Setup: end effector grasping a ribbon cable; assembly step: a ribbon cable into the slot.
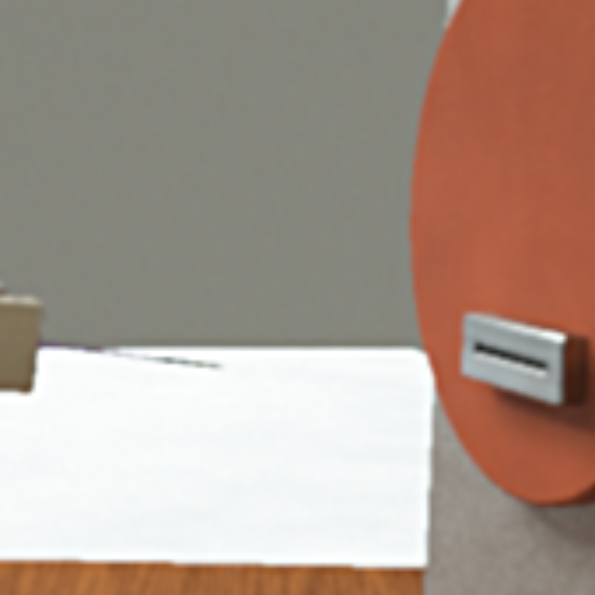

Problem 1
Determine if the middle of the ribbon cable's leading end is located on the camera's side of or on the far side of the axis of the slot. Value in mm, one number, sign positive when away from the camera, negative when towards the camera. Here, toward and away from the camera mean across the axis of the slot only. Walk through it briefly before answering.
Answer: Tip at (222, 366), slot at (508, 357)
Gap along the axis ≈ 49.2 mm
Pushed straight in, it lands at (489, 361)
Its miss has a component of 19.3 px away from the camera
Scale that way ≈ 2.68 px/mm
Offset = 19.3 / 2.68 = 7.2 mm
So: +7.2
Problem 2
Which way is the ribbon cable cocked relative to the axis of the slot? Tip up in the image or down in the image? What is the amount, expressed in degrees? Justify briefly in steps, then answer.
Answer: Tip at (222, 366)
20 mm back along its center line: (100, 352)
If it were straight, that would be at (102, 368)
The difference has a component of 16.5 px up in the image
At about 6.19 px/mm, that's 16.5 / 6.19 = 2.7 mm
Its tail end leans asin(2.7 / 20) = 8° that way, so its tip points down in the image
So: 8 degrees down
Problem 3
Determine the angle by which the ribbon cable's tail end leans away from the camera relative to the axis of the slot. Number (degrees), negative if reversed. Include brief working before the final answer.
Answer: If it were straight, the ribbon cable would be seen about 72° from end-on
It's seen about 92° from end-on
Its tail end leans 92 - 72 = 20° away from the camera, so its tip points towards the camera
So: +20
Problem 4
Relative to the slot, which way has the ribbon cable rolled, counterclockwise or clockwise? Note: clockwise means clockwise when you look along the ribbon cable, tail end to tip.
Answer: Counterclockwise
